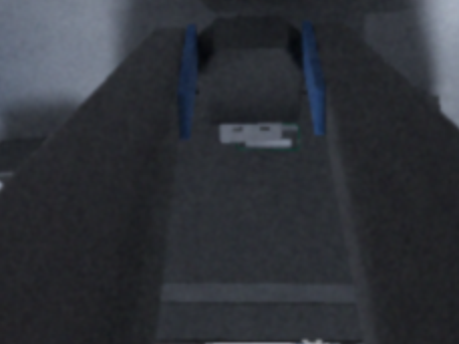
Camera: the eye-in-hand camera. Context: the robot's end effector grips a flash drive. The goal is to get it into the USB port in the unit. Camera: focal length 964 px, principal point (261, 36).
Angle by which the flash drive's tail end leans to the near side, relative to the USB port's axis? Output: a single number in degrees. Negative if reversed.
-3
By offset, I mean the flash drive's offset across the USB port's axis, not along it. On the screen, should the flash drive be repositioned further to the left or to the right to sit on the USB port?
It should be repositioned further to the right.
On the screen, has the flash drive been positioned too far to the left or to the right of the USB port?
It has been positioned too far to the left.
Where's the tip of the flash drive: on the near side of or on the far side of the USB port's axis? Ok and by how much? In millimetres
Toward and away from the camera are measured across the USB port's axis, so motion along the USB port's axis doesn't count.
near side, 2.9 mm
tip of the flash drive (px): (250, 132)
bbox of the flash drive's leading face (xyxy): [220, 121, 281, 143]
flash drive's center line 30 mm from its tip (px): (250, 53)
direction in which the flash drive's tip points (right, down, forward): [-0.01, 0.54, 0.84]
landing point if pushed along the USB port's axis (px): (251, 149)
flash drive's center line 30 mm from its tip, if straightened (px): (249, 61)
